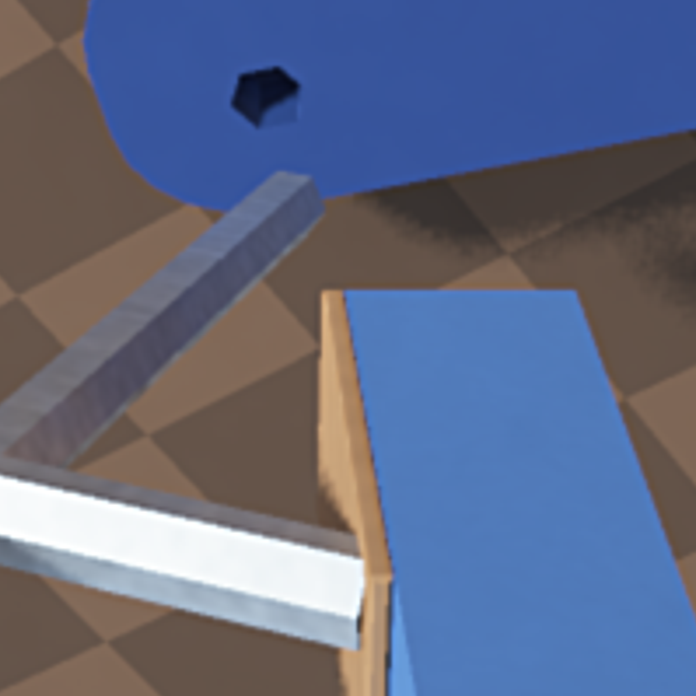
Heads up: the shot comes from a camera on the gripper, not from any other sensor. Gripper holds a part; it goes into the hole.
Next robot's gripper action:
Swing the part's back end 15° right and 22° farther from the camera, pivoting on its leading end. Roll it 17° counterclockwise, as seen from its back end. Shift the part 1.8 mm left and 1.5 mm closer to the camera. Then slide it straight in.
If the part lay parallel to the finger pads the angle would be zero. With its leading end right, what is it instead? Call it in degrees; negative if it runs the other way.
20
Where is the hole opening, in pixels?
(268, 98)
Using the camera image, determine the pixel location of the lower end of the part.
(293, 202)
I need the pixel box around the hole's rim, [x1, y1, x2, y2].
[231, 67, 306, 128]
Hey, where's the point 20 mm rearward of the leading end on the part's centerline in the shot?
(180, 304)
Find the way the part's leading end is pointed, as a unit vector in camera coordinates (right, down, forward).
[0.34, -0.13, 0.93]
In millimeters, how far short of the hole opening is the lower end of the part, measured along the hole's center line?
7.9 mm
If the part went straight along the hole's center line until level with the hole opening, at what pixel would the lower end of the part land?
(297, 120)
